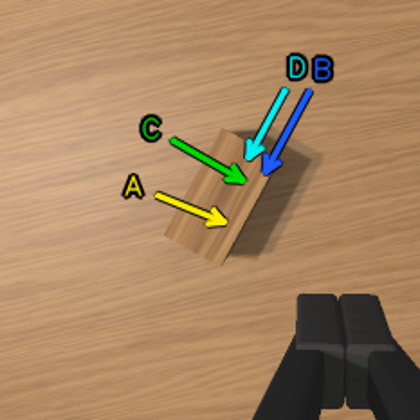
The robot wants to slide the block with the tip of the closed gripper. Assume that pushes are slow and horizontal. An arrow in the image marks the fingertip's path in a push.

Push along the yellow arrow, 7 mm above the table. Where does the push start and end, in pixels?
From (157, 195) to (224, 222)

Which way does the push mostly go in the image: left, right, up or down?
right

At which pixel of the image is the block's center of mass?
(225, 195)

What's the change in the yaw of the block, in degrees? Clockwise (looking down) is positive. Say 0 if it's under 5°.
-53
